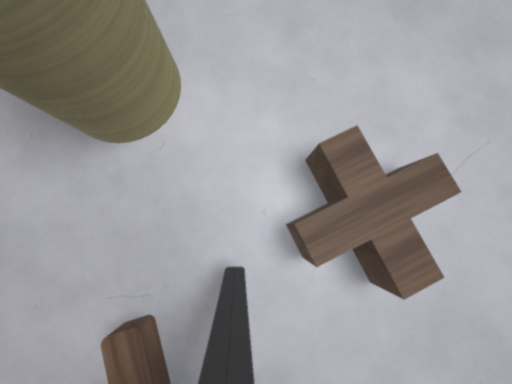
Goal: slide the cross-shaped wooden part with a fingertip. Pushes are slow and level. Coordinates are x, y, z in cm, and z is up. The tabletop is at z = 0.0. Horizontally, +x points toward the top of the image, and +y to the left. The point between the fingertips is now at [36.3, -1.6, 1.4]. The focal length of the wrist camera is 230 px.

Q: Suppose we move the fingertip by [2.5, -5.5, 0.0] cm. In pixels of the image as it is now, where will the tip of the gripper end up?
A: [331, 224]

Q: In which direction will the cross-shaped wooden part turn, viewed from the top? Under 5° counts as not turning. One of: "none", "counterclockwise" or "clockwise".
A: none
